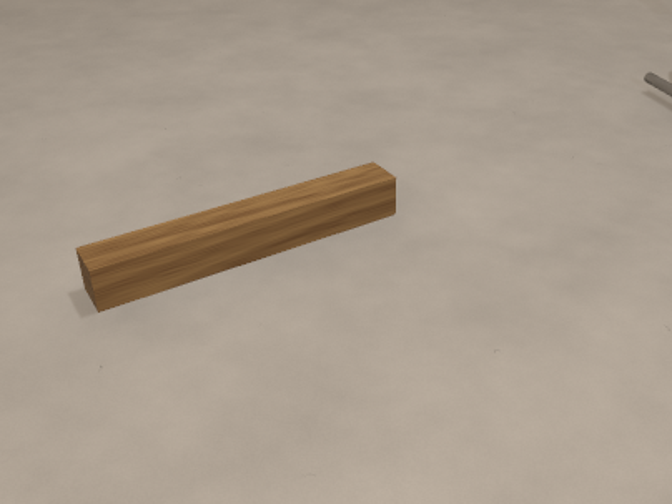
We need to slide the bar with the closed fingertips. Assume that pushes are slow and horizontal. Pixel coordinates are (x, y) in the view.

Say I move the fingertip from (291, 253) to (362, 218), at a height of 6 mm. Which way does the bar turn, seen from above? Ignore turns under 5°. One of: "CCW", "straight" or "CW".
straight
